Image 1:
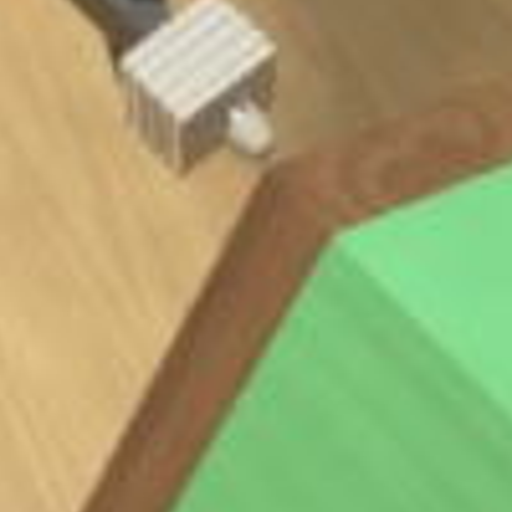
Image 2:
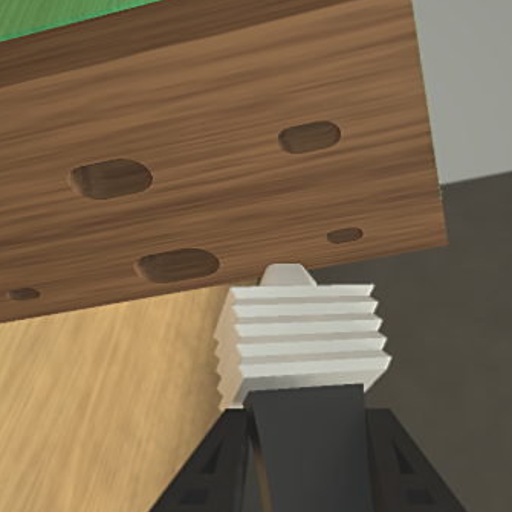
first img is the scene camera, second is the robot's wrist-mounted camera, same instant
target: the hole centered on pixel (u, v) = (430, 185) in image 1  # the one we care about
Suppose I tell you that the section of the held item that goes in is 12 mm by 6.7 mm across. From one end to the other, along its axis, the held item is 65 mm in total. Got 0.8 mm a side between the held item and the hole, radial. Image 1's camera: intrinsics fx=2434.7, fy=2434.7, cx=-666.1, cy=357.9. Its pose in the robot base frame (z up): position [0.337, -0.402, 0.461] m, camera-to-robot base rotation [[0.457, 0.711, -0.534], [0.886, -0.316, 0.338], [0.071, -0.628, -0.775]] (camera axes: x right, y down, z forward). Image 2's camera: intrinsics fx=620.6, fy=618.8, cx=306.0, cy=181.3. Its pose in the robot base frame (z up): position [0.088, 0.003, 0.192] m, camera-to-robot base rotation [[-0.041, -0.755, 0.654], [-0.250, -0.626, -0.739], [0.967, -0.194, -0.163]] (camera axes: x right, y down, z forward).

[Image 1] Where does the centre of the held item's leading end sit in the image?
(264, 152)

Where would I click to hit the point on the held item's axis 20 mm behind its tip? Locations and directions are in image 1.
(186, 75)

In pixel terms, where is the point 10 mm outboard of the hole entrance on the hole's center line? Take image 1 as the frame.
(389, 146)

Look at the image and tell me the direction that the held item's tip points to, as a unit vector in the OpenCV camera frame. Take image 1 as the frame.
[0.54, 0.73, -0.42]

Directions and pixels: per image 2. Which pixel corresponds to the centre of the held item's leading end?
(284, 268)

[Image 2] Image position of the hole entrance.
(308, 137)

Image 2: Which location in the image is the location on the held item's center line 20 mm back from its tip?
(298, 363)

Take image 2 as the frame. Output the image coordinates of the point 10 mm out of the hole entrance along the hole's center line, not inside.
(311, 173)

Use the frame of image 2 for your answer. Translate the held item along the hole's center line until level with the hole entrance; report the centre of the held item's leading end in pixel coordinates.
(282, 182)

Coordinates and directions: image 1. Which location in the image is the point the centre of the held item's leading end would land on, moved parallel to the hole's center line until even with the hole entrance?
(355, 243)

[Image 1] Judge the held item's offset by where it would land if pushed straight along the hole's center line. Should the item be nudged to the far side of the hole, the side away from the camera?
Yes

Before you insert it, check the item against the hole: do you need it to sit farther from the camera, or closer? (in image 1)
Farther

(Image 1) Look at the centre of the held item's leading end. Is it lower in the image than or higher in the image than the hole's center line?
Lower

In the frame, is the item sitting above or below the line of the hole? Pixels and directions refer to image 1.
Below

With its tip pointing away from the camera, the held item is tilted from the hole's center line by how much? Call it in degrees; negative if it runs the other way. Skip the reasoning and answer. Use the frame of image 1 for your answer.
8

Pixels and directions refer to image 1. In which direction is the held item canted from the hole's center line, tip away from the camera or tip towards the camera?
Away

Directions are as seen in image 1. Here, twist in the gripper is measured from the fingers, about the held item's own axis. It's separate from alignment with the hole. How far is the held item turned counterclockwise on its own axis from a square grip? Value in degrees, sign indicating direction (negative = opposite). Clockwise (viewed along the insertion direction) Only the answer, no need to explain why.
-15

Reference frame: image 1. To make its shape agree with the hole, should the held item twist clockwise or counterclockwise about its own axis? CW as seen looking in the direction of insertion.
Counterclockwise

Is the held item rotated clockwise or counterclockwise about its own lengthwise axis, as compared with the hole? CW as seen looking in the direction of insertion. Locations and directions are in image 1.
Clockwise
